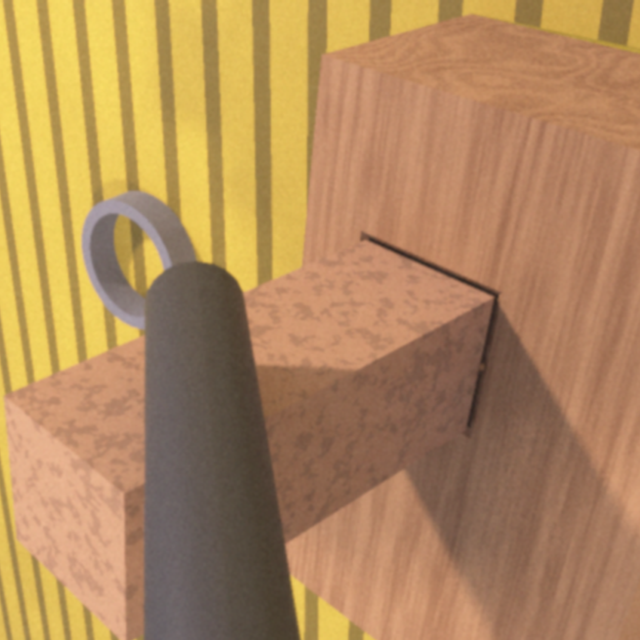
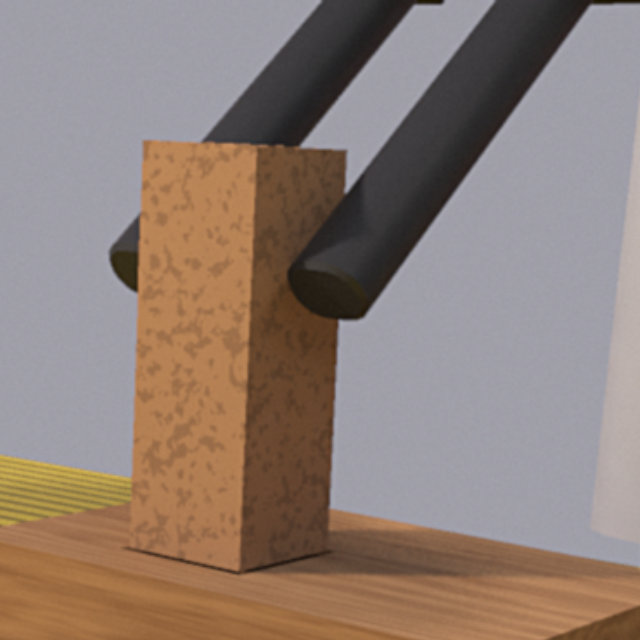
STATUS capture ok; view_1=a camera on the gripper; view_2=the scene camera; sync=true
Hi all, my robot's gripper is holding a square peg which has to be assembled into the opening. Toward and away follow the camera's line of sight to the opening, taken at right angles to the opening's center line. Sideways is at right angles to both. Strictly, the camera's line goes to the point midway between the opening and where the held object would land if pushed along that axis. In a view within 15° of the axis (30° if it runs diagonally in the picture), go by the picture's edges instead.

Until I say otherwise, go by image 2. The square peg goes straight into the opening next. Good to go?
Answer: Yes. It's lined up and straight, so push it straight in.
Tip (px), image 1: [414, 334]
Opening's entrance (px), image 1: [415, 334]
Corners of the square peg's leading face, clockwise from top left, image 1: [365, 240], [493, 297], [465, 430], [348, 365]
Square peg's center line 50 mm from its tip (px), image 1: [146, 475]
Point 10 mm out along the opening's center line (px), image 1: [370, 358]
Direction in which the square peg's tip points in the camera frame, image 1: [0.77, -0.34, 0.53]
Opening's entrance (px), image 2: [229, 549]
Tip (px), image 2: [229, 548]
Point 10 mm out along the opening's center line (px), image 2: [232, 486]
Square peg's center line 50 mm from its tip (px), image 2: [242, 224]
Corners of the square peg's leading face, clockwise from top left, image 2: [129, 547], [220, 528], [327, 550], [238, 571]
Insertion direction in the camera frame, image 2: [-0.05, 0.99, 0.14]
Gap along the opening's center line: 0.2 mm
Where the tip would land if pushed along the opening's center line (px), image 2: [229, 549]
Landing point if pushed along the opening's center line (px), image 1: [415, 333]
